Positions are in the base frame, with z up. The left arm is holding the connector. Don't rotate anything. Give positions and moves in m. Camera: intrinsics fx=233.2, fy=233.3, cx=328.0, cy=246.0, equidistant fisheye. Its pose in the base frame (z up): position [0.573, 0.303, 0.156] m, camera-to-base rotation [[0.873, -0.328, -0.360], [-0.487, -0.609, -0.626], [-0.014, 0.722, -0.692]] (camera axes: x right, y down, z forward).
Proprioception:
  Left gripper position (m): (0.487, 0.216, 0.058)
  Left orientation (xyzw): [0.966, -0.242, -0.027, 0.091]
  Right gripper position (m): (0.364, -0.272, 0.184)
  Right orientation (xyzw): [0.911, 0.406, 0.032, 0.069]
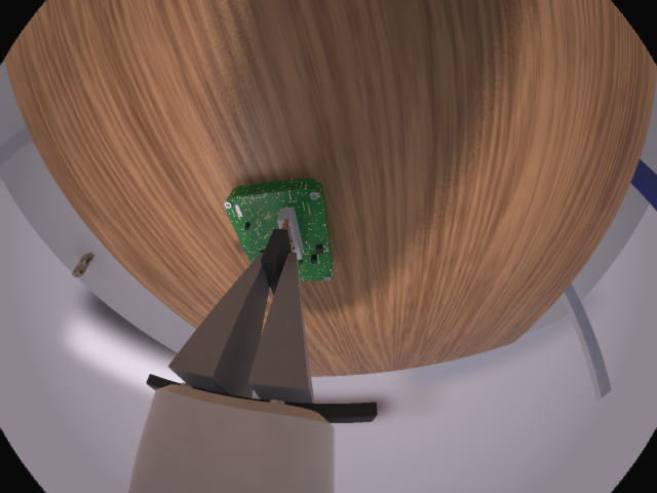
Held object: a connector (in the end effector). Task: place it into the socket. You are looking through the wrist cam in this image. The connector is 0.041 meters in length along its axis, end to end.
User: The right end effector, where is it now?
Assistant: (0.364, -0.272, 0.184)
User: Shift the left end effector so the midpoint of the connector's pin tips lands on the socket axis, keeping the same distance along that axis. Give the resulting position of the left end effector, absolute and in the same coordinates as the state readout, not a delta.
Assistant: (0.482, 0.210, 0.058)
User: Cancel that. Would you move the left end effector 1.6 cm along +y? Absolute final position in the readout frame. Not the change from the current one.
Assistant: (0.487, 0.232, 0.058)
